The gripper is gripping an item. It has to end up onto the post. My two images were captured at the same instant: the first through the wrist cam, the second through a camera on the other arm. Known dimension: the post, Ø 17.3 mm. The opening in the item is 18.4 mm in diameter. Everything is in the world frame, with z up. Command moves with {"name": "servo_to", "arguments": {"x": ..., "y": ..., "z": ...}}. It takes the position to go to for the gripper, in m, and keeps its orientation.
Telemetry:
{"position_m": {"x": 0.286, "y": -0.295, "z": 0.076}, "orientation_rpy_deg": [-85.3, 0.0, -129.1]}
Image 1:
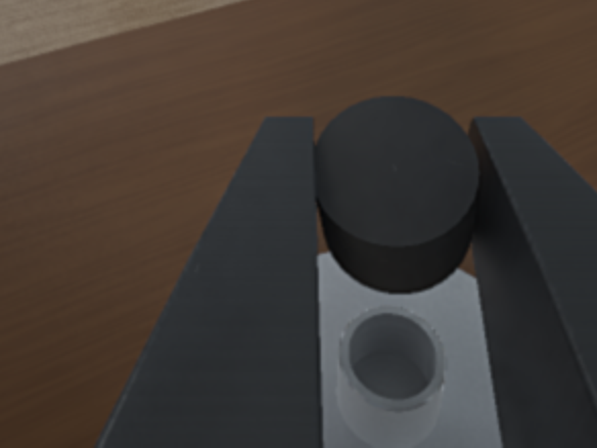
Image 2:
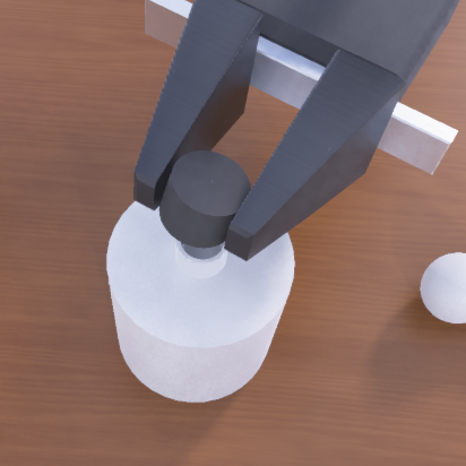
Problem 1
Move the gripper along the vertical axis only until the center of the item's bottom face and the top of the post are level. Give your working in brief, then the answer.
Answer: Now at {"x": 0.286, "y": -0.295, "z": 0.076}
Move by {"x": 0.000, "y": 0.000, "z": -0.025}
x: 0.286 + 0.000 = 0.286
y: -0.295 + 0.000 = -0.295
z: 0.076 - 0.025 = 0.051
=> {"name": "servo_to", "arguments": {"x": 0.286, "y": -0.295, "z": 0.051}}
